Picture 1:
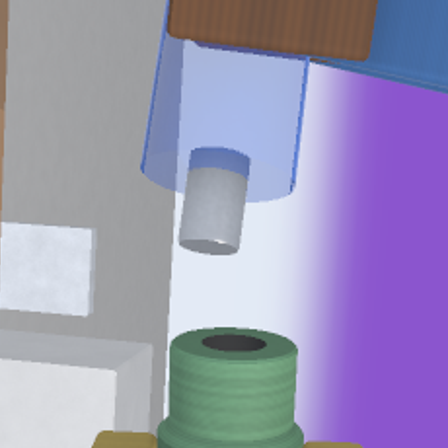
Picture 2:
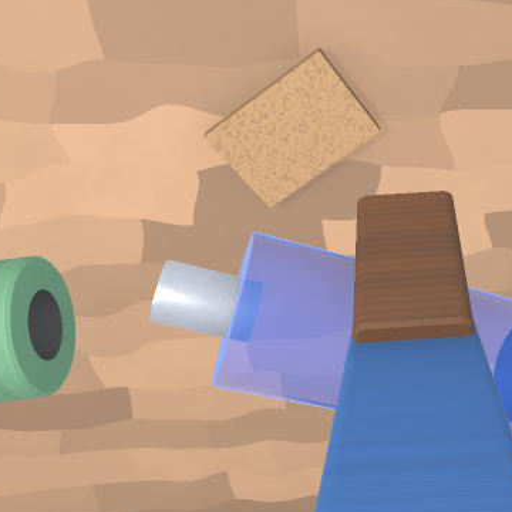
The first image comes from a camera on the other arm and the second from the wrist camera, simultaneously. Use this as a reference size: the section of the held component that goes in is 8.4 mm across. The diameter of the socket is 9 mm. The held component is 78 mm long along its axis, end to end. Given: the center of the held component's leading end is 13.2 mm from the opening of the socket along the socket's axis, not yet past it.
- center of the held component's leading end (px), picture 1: x=208, y=247
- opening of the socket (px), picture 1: x=233, y=342
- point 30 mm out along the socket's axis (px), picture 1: x=242, y=123
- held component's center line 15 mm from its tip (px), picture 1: x=222, y=143
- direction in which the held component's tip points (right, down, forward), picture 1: [-0.13, 0.97, -0.23]
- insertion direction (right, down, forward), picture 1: [-0.04, 0.98, 0.19]
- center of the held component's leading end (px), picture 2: x=158, y=290
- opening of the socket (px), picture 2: x=46, y=324
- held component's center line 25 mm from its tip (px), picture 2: x=339, y=331
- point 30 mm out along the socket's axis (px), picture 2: x=285, y=295
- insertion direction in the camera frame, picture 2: [-0.99, 0.12, -0.08]
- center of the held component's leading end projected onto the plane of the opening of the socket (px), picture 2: x=54, y=302
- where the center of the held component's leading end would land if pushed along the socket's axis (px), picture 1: x=205, y=341

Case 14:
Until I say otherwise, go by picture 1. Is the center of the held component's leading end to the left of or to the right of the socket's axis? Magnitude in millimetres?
left, 4.0 mm

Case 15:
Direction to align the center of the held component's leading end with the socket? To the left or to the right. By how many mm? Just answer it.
right, 4.0 mm

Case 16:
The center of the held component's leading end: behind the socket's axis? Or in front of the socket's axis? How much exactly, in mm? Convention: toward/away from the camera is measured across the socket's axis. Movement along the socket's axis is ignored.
behind, 0.1 mm

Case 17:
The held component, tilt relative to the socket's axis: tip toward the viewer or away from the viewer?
toward
